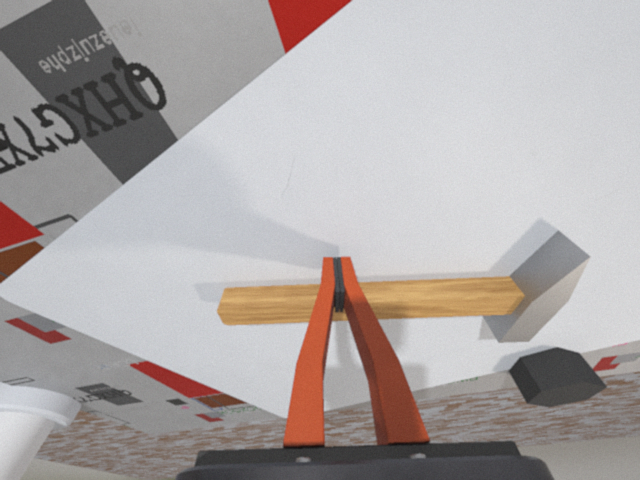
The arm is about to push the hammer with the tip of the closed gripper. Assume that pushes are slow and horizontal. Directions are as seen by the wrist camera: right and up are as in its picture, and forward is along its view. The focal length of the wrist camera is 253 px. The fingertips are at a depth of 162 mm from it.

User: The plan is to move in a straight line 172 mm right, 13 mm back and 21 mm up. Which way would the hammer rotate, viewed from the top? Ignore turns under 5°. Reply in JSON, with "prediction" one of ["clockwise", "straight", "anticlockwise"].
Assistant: {"prediction": "clockwise"}

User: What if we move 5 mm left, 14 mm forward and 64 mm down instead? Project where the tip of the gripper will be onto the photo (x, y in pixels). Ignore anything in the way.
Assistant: (328, 357)
